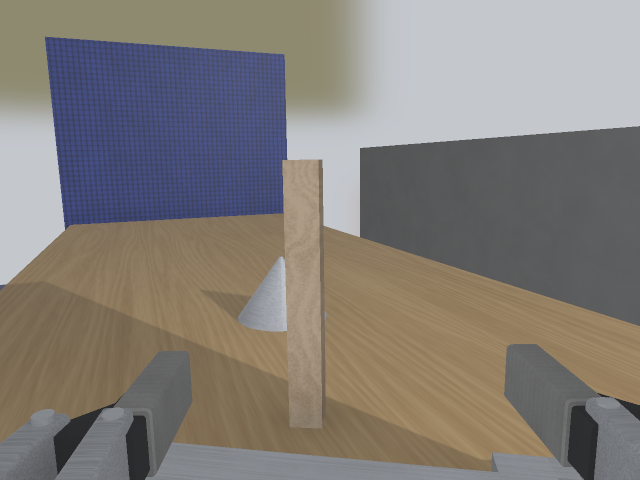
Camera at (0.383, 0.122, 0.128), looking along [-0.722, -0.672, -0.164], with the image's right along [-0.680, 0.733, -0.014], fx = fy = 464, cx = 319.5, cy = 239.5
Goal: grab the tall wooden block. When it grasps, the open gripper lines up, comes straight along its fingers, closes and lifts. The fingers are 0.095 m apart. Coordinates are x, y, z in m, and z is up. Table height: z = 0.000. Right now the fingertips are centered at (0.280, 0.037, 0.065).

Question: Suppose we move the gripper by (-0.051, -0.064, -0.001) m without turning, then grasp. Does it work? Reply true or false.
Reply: true

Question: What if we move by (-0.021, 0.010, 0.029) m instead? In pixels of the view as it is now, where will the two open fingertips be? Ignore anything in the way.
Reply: (263, 276) and (568, 270)

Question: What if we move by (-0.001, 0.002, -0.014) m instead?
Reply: (200, 422) and (510, 415)

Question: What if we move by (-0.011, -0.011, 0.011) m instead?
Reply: (199, 326) and (485, 320)
